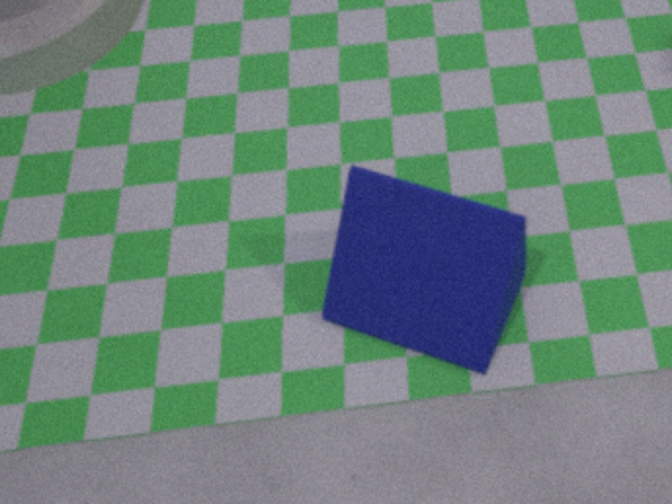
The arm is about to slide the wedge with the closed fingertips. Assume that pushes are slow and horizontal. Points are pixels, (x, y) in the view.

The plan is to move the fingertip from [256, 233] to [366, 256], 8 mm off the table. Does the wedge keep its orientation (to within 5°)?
Yes.

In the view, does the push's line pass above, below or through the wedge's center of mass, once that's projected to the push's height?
Through it

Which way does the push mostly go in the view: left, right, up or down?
right
